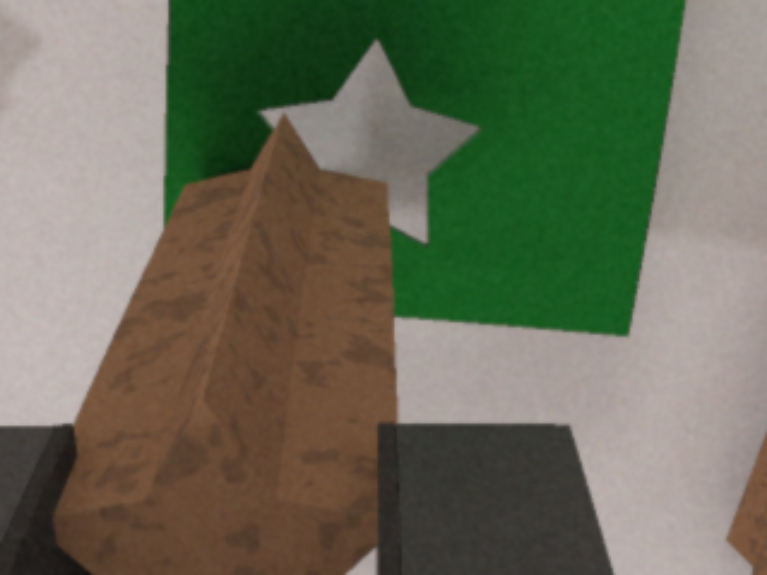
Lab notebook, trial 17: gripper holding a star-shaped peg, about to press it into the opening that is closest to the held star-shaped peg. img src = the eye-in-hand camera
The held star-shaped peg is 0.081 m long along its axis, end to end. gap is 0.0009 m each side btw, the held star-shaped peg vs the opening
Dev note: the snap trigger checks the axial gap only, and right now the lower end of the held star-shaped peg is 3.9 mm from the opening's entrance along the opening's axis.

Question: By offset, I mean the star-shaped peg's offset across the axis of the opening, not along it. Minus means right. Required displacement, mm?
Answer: -9.7 mm

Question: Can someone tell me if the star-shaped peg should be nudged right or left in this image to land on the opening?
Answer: It should be nudged right.

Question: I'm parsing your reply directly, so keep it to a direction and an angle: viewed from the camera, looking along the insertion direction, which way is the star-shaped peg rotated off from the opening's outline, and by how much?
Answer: counterclockwise 5°

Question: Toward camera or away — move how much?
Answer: 8.4 mm toward the camera.

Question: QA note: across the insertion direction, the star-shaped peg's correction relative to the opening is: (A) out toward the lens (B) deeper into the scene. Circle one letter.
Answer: A
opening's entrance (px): (367, 154)
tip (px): (286, 213)
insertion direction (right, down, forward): [0.00, -0.53, 0.85]
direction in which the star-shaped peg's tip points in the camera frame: [0.00, -0.53, 0.85]
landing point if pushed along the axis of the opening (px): (288, 205)
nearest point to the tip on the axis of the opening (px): (367, 161)
